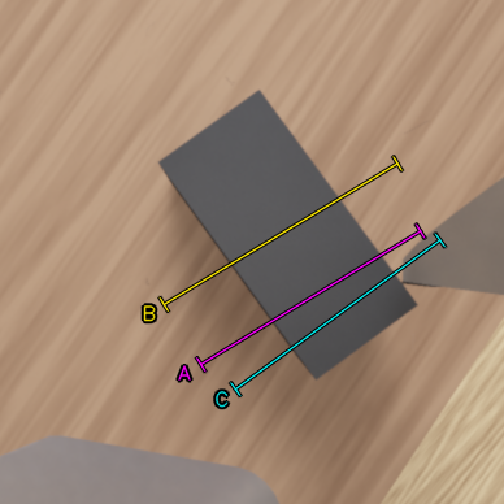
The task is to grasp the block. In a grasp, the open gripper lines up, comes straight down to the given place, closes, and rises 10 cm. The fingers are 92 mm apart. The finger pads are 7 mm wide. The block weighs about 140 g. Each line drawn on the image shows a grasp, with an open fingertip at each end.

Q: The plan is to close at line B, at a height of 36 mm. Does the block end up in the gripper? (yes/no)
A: yes
